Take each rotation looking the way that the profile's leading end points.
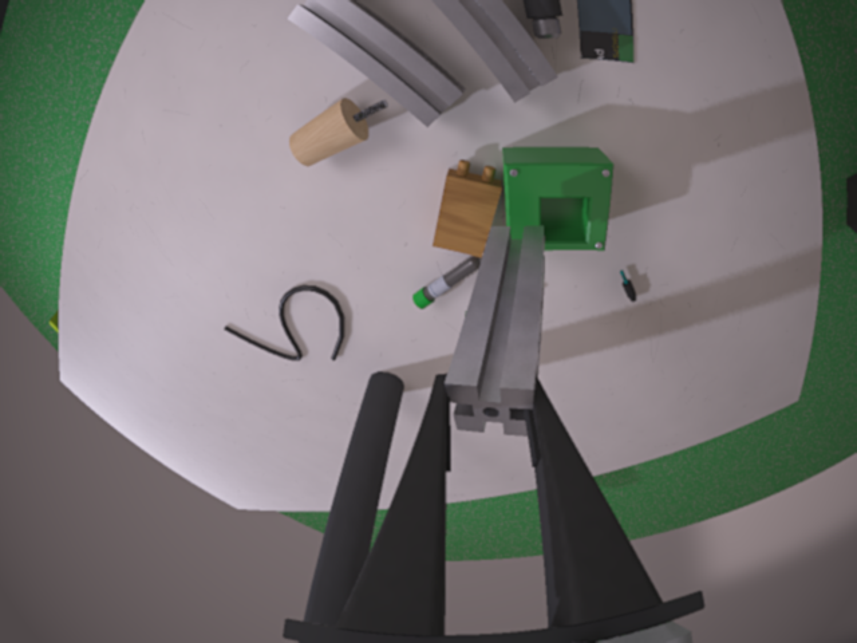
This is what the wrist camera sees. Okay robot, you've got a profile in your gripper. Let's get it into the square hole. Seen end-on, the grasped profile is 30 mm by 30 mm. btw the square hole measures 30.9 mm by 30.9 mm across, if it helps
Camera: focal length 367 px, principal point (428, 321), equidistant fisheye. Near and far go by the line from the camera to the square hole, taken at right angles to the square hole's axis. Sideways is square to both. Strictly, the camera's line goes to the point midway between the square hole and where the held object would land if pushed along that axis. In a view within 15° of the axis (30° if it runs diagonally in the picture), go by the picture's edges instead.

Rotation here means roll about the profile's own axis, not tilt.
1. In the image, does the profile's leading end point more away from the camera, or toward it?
Away
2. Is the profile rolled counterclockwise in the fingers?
Yes
